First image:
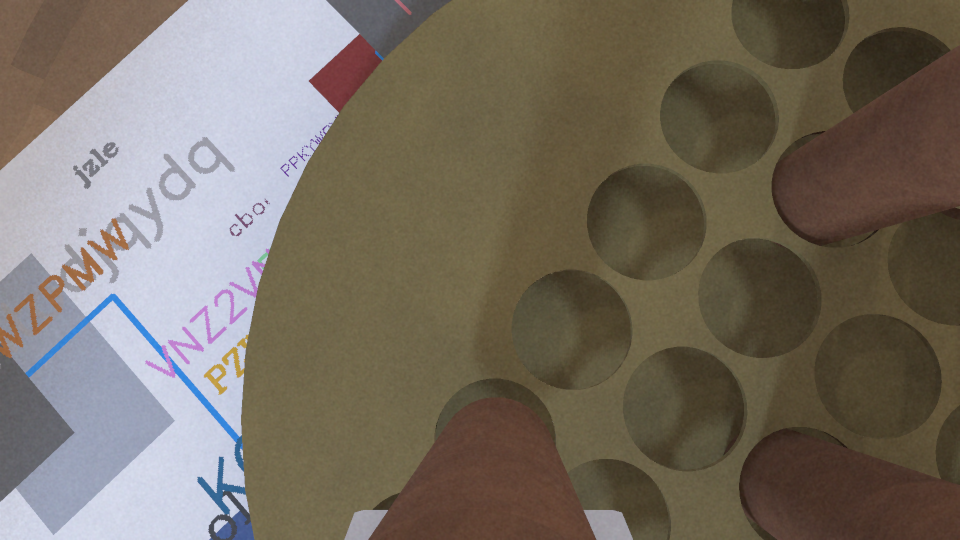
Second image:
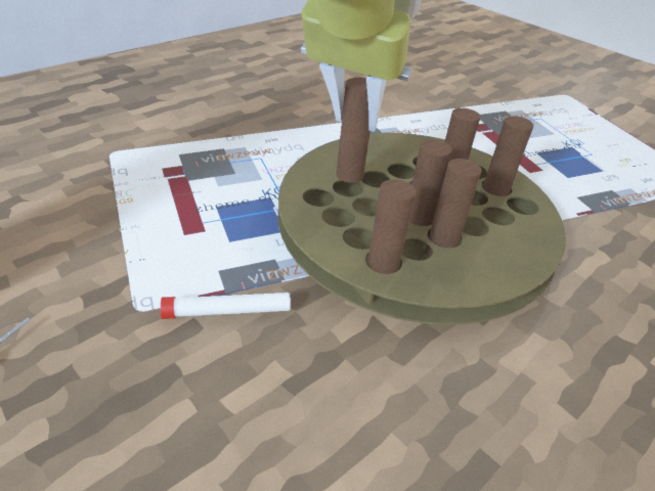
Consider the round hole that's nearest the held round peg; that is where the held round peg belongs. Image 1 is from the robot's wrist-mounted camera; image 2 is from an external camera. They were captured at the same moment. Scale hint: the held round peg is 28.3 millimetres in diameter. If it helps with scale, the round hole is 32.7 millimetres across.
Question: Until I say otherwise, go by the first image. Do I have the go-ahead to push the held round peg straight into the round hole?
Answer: Yes. It's lined up and straight, so slide it straight in.
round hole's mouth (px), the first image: [495, 440]
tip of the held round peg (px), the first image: [496, 456]
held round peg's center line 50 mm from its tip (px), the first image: [490, 517]
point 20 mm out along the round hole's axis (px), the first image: [493, 454]
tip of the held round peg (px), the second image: [349, 174]
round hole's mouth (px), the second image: [348, 187]
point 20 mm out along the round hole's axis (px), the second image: [350, 171]
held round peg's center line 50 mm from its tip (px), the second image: [355, 130]
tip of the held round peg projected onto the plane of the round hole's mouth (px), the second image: [348, 188]
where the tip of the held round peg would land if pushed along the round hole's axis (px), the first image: [497, 444]
